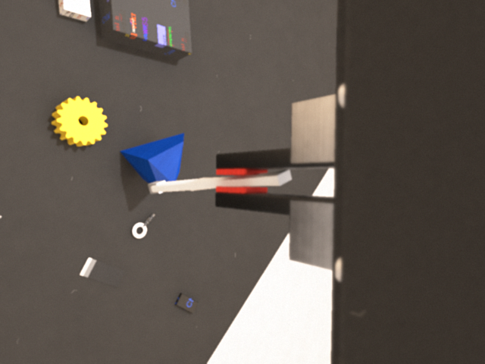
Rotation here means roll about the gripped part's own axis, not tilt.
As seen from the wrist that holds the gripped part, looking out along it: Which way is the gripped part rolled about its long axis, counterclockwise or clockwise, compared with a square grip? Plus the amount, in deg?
Counterclockwise, 17 deg

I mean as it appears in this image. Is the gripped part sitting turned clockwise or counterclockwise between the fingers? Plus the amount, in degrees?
Counterclockwise, 17 deg
